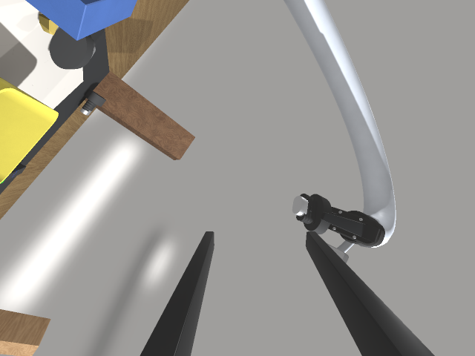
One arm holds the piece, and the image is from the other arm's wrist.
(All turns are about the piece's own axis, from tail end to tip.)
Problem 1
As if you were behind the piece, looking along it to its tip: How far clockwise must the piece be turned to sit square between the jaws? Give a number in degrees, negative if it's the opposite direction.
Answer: -18
